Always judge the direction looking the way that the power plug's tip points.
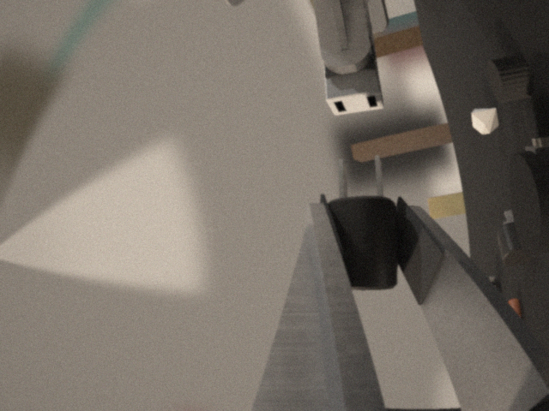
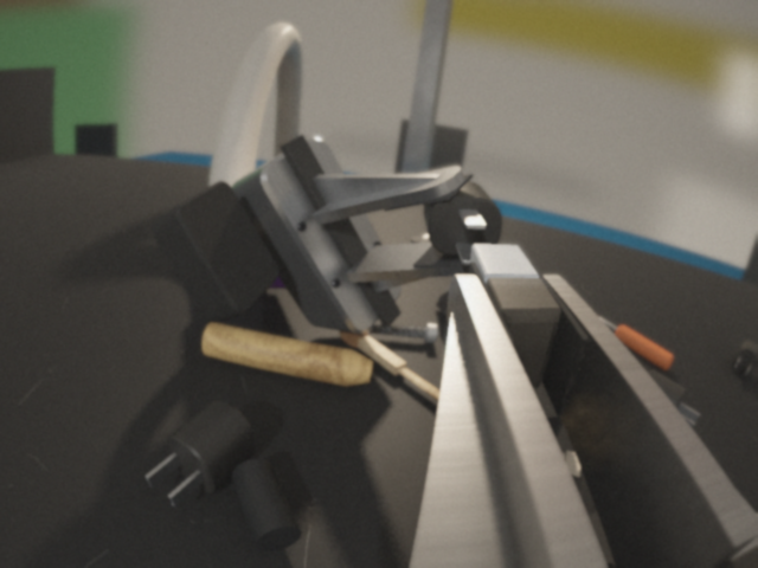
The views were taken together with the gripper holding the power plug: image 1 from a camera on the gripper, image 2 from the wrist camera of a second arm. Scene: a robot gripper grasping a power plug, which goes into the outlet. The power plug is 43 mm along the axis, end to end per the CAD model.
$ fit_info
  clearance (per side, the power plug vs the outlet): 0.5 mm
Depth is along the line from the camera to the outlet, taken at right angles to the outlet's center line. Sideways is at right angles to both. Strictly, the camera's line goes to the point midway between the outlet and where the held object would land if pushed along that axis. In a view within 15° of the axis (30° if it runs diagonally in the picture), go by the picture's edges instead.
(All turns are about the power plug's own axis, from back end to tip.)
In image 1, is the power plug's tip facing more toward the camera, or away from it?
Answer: away

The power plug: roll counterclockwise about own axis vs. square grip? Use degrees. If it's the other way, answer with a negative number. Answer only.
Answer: +26.6
